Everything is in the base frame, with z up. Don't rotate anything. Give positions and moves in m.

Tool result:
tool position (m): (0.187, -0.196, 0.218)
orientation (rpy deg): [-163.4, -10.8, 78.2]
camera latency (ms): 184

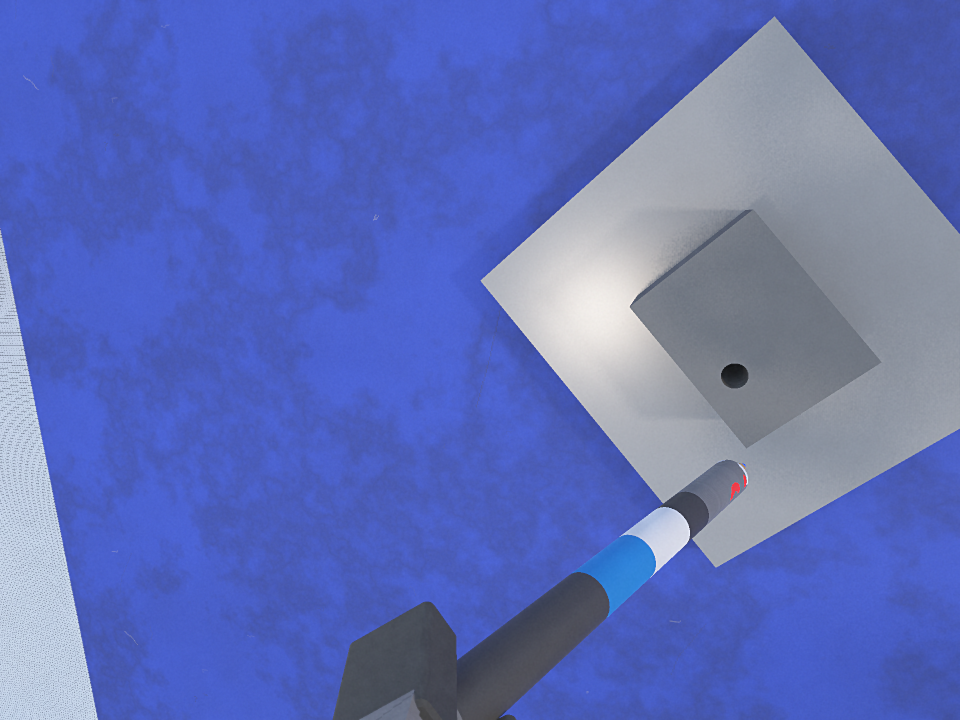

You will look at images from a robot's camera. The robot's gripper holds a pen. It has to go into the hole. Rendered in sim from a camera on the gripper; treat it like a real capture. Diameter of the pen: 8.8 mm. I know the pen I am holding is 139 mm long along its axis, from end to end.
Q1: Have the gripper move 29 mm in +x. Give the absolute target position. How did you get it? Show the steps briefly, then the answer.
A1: Now at (0.187, -0.196, 0.218)
Move by (0.029, 0.000, 0.000)
x: 0.187 + 0.029 = 0.216
y: -0.196 + 0.000 = -0.196
z: 0.218 + 0.000 = 0.218
Answer: (0.216, -0.196, 0.218)
